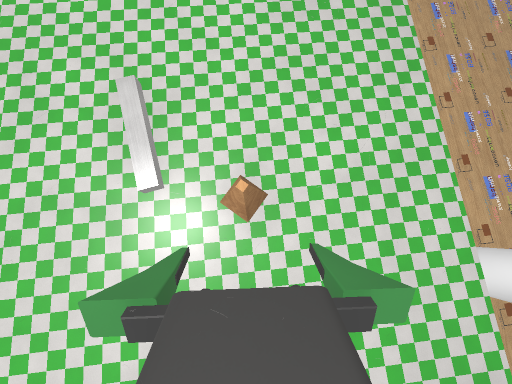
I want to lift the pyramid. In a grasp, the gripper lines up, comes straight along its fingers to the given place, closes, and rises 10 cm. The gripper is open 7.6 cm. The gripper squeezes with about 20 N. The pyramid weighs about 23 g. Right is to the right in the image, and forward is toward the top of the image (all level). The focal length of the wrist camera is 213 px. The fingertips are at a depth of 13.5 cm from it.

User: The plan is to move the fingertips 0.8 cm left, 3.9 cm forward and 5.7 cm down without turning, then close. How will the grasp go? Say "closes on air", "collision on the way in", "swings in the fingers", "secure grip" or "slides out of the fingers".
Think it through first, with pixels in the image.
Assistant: Open fingertips: (200, 201) and (282, 199)
Their height above the table: 3.1 cm
Way in: clear.
The fingers overlap it by 1.3 cm from their tips.
They meet a corner or a slope.
That's too steep for friction to hold.
Answer: slides out of the fingers
